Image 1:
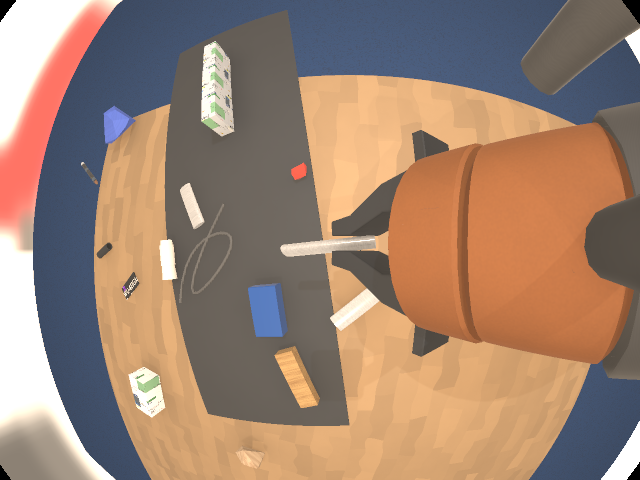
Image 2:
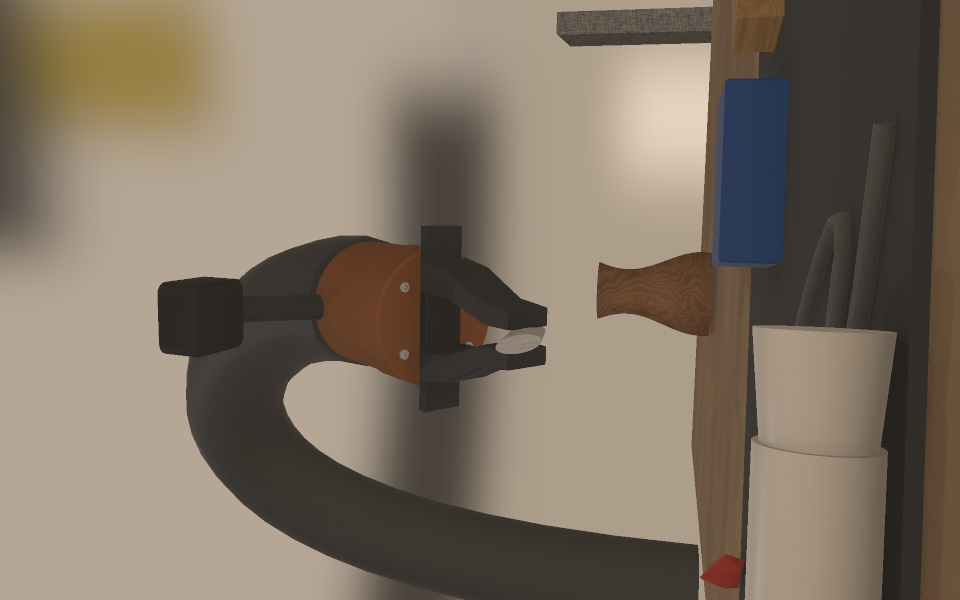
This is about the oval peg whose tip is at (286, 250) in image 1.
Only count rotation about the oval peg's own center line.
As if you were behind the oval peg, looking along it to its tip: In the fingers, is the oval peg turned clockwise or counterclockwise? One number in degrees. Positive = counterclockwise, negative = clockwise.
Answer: -12.4
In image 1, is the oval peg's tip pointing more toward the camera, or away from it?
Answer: away
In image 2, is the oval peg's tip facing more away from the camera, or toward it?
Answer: toward
